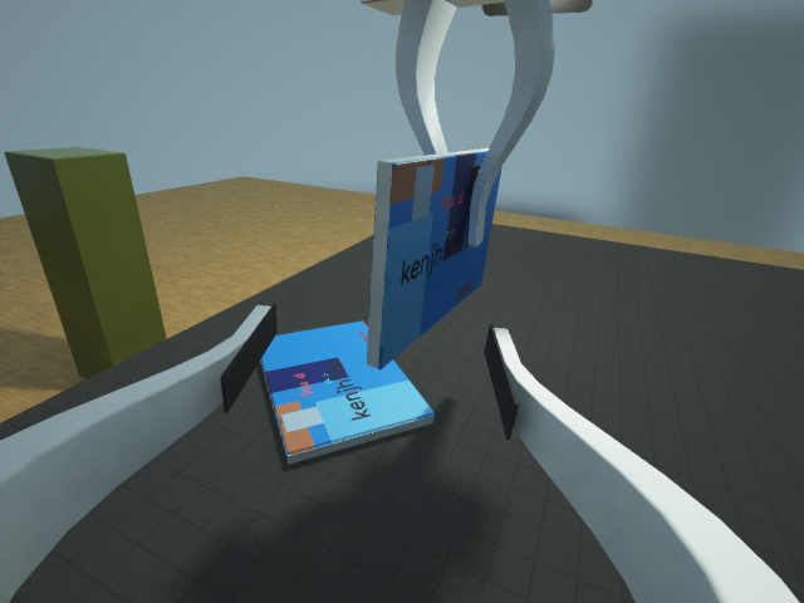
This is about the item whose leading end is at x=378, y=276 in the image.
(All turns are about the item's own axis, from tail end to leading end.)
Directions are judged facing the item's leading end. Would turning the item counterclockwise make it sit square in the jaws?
Yes
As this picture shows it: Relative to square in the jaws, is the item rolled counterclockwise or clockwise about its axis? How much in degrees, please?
5 degrees clockwise
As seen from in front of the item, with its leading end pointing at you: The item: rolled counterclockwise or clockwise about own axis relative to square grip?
Clockwise
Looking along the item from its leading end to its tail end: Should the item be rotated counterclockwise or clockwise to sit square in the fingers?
Counterclockwise
